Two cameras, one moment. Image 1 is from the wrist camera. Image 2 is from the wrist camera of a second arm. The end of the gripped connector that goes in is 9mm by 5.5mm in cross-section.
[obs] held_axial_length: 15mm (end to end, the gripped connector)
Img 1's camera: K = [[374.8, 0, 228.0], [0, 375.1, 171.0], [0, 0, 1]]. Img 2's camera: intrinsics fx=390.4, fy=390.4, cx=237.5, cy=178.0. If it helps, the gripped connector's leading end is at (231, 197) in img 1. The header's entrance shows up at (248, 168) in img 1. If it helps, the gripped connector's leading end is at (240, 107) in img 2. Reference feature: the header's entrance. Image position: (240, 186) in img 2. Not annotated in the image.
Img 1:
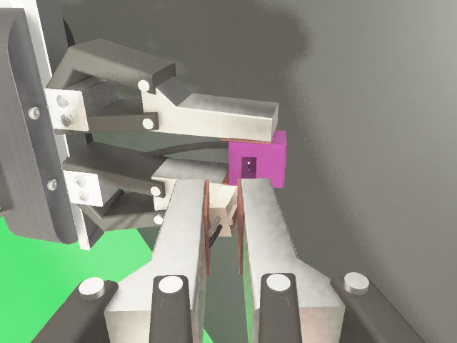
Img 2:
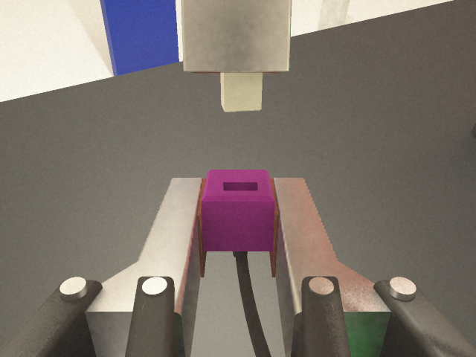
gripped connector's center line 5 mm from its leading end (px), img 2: (241, 87)
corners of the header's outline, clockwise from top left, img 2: (223, 182), (257, 182), (258, 190), (222, 190)
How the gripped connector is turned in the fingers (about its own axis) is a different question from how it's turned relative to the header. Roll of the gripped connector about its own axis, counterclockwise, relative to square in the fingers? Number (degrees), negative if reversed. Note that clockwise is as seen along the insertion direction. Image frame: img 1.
+10
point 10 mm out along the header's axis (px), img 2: (240, 151)
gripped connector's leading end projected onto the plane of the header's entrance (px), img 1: (237, 167)
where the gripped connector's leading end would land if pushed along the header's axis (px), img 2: (240, 192)
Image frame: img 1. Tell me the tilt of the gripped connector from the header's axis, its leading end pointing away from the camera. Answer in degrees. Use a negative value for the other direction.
-1
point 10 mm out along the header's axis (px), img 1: (246, 180)
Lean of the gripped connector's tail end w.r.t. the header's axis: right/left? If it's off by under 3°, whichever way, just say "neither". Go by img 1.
left
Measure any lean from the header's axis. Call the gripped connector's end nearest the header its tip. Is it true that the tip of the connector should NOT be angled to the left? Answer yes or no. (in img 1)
no
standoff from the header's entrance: 22.6 mm
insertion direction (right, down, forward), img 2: [0.00, 0.93, 0.36]
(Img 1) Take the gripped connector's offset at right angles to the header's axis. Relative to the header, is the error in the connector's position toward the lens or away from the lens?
Away from the lens
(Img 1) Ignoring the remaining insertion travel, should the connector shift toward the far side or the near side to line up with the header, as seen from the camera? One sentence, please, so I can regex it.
It should shift toward the near side.
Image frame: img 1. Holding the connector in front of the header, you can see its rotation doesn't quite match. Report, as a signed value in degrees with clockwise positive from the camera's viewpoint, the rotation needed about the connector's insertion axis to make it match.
+10 degrees
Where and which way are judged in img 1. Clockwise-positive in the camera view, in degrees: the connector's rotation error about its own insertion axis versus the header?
-10°
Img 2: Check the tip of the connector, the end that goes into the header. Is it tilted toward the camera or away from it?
Away from it
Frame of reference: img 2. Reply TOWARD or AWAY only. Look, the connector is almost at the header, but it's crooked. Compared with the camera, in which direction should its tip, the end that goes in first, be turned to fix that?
TOWARD
